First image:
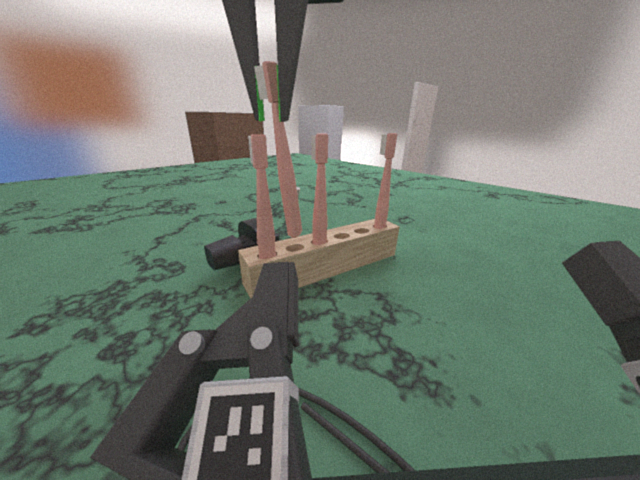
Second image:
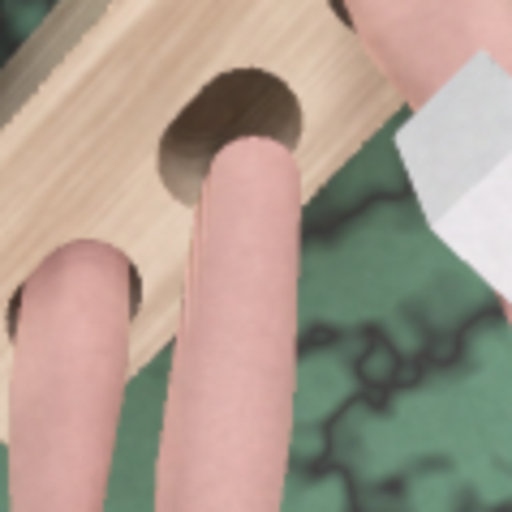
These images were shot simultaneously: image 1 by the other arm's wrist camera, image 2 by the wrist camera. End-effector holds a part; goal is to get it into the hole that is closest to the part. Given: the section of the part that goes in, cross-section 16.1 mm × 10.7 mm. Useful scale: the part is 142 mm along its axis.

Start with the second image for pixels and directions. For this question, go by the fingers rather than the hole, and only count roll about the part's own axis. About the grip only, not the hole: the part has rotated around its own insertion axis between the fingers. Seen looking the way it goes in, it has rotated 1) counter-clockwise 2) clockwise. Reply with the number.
2
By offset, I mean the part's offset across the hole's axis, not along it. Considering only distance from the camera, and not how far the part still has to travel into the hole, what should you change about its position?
Move it closer to the camera
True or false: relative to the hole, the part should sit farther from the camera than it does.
False
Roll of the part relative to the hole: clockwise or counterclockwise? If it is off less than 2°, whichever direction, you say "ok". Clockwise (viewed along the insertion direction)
Counterclockwise
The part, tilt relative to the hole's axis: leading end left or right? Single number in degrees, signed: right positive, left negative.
+5.7
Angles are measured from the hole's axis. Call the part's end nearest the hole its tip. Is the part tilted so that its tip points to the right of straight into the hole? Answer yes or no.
yes
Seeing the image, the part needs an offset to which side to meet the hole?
The left
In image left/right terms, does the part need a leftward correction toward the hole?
Yes
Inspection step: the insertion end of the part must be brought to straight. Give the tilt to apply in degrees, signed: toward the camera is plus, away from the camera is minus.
-4.5°
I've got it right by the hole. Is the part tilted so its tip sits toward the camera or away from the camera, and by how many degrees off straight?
Tip toward the camera, 4.5°
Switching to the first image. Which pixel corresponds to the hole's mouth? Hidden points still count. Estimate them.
[294, 247]
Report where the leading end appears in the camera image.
[295, 235]
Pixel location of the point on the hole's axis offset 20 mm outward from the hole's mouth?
[294, 229]
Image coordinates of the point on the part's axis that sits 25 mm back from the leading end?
[292, 212]
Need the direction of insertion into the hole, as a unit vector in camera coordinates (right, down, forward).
[-0.03, 0.90, 0.43]
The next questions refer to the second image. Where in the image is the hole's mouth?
[229, 141]
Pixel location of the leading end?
[247, 188]
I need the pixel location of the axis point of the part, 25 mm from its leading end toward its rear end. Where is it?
[238, 284]
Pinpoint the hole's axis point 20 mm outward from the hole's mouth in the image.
[236, 193]
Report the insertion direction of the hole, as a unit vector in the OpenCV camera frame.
[0.03, -0.53, 0.85]
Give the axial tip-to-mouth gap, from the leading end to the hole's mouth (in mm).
14.4
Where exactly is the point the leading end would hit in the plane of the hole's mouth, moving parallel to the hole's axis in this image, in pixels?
[242, 151]
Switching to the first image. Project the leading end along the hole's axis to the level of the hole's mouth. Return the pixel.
[295, 248]
